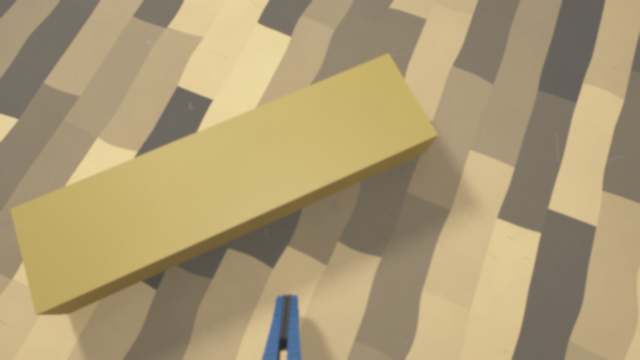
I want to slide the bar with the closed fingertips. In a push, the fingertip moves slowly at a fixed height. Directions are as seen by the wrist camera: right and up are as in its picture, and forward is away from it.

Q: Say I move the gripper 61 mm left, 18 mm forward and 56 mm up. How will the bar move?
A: It slides, and turns clockwise by about 40° (seen from above).

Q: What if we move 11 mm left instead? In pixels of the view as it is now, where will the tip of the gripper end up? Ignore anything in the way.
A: (253, 300)

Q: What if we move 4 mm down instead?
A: (288, 311)

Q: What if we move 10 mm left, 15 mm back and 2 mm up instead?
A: (247, 306)
